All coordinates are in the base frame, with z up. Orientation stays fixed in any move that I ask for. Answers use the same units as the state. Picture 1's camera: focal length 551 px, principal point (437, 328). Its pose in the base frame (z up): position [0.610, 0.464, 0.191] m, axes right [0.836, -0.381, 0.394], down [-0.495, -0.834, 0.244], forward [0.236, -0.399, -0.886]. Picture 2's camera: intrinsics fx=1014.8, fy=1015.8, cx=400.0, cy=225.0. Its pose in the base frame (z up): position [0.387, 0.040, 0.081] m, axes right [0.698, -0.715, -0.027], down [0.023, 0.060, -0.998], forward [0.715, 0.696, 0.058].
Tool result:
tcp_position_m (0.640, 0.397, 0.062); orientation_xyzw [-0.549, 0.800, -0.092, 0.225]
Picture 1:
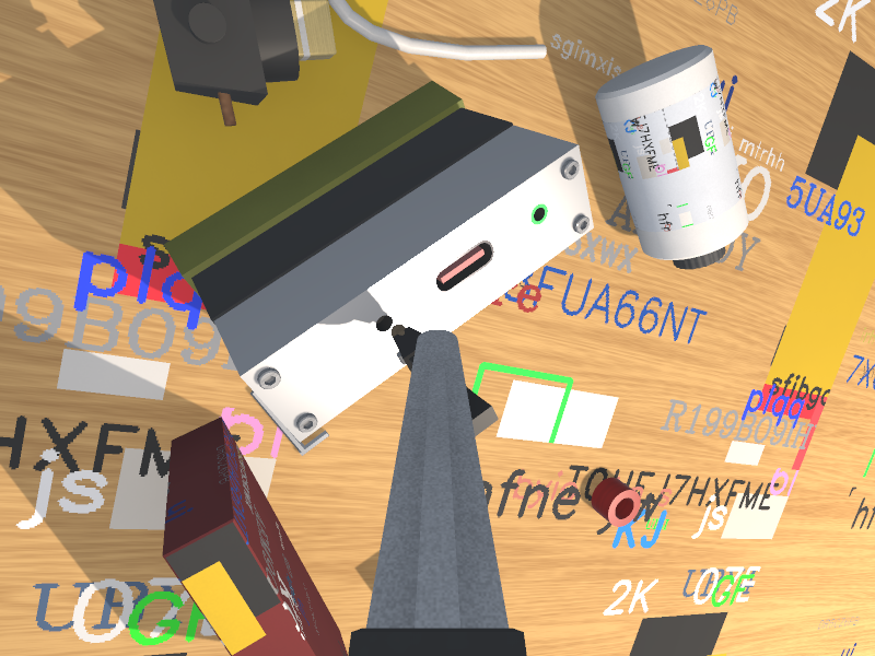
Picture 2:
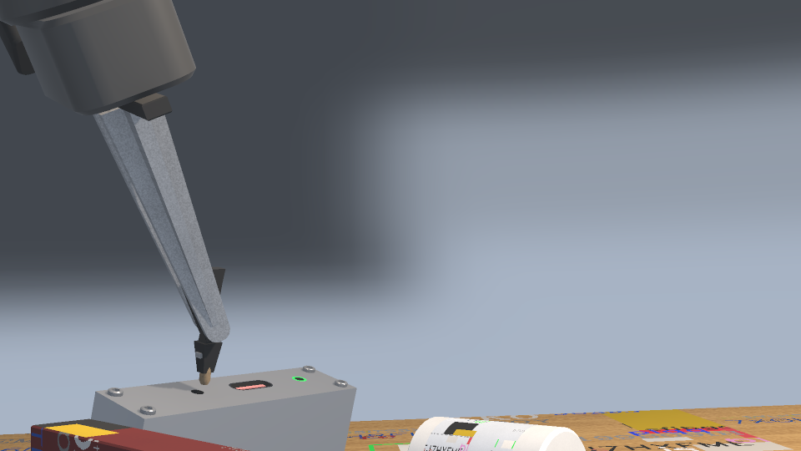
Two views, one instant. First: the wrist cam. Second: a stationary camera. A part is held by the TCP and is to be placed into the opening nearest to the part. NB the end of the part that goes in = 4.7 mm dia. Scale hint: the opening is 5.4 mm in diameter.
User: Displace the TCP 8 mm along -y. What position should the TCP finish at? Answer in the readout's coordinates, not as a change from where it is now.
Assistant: (0.640, 0.389, 0.062)
